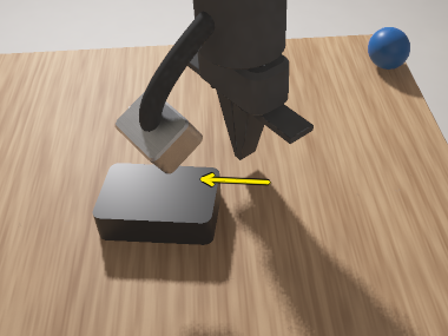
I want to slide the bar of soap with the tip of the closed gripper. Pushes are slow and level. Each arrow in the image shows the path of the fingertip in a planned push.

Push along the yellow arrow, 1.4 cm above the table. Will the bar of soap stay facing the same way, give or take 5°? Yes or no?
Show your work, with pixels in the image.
The push goes from [268, 182] to [203, 179].
In the image, it goes mostly left.
The center of mass is at [160, 202].
The push's line passes above the center of mass.
Pushing left, above the center of mass, turns it counterclockwise.
Answer: No
